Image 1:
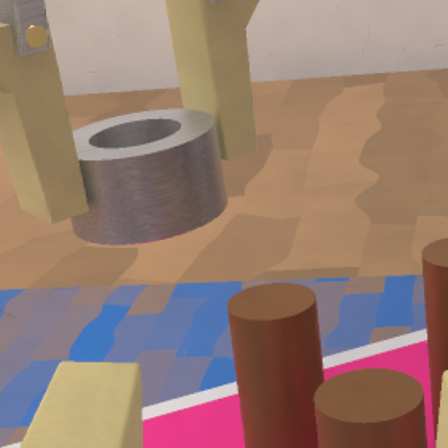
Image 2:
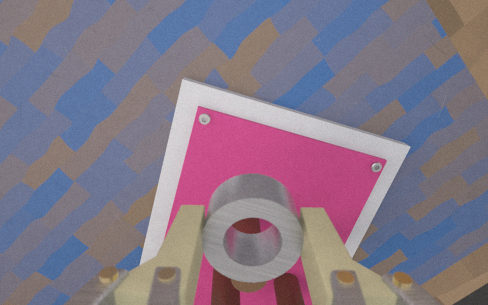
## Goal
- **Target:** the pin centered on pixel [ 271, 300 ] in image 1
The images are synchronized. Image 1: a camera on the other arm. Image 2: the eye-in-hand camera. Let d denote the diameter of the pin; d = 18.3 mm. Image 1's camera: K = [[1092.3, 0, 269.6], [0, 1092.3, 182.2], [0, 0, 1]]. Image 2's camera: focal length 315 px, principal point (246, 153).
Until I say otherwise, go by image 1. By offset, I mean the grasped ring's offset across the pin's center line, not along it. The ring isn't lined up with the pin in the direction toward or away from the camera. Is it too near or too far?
Too far
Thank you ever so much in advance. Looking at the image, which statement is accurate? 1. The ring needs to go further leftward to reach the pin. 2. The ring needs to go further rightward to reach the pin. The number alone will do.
2
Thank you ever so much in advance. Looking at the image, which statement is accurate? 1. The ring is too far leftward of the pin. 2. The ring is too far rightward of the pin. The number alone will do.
1
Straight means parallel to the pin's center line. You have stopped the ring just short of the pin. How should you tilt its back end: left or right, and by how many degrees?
Right, 2.3°
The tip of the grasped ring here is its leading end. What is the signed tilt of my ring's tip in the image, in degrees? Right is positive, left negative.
2.3°
